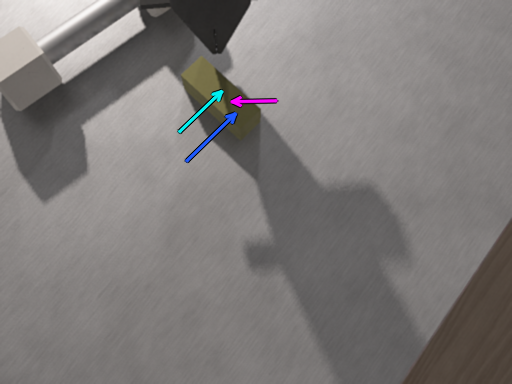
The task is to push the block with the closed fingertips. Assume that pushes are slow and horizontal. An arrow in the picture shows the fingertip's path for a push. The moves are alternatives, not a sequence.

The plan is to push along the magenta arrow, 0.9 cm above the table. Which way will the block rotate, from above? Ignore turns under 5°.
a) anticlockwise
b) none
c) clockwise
c

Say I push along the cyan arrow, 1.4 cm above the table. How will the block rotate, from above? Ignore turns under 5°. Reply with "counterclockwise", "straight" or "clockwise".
clockwise
